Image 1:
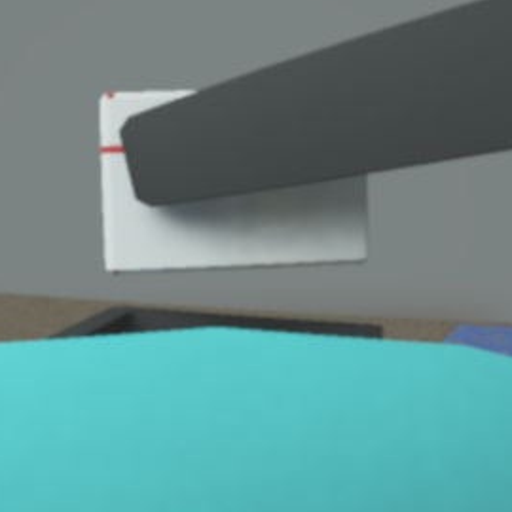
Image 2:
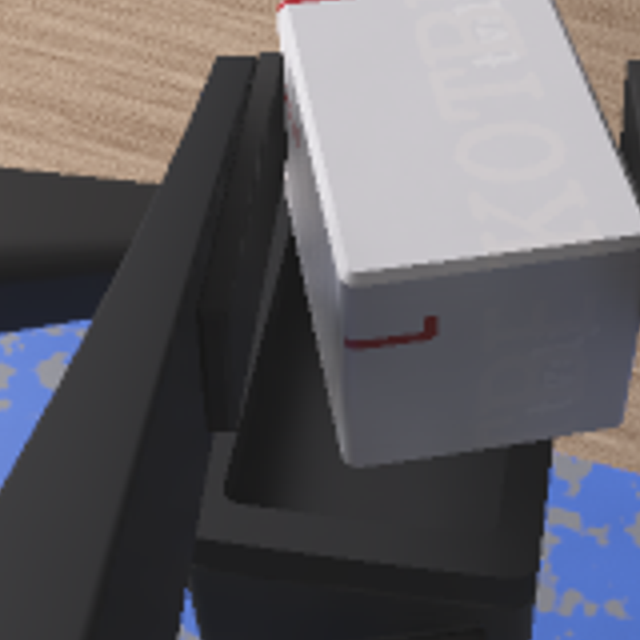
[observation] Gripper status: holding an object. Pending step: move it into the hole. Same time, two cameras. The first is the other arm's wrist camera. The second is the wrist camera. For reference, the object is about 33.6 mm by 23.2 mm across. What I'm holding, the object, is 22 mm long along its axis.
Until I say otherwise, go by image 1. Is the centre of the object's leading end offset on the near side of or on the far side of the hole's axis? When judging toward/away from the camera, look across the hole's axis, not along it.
far side
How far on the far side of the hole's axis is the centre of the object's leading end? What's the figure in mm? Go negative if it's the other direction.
5.0
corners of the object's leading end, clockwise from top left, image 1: (115, 258), (327, 249), (364, 263), (112, 275)
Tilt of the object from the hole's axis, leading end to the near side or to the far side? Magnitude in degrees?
2 degrees to the near side
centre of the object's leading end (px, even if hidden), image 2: (444, 301)
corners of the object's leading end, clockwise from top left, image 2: (292, 190), (520, 162), (616, 425), (352, 466)
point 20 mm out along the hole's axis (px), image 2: (383, 215)
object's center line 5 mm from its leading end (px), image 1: (229, 224)
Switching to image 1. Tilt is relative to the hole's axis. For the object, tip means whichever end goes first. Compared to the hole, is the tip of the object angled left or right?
Right.
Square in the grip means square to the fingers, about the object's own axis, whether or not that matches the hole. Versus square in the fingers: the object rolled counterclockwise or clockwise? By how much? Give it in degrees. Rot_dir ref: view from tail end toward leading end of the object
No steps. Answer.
13 degrees counterclockwise
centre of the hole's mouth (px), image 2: (387, 361)
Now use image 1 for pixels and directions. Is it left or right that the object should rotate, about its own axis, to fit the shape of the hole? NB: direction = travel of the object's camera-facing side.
left
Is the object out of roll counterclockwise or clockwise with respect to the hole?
counterclockwise
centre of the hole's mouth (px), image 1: (220, 336)
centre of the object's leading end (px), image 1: (230, 260)
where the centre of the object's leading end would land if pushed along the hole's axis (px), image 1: (228, 329)
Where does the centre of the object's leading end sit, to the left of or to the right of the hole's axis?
right
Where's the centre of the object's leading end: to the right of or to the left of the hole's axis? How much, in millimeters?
1.2 mm right
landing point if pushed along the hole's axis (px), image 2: (443, 367)
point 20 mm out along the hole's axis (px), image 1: (224, 187)
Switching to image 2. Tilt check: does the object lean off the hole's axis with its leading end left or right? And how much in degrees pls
1 degree left
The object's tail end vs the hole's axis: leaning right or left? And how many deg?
1 degree right
